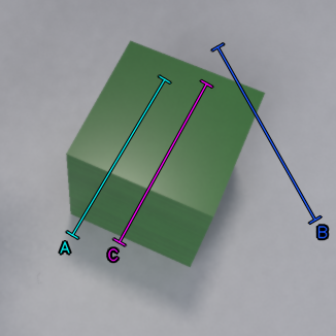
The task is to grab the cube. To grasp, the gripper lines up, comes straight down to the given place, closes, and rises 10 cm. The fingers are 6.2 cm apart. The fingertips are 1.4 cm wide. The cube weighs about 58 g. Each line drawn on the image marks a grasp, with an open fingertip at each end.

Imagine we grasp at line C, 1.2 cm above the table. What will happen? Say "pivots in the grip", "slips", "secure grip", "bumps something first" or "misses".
secure grip
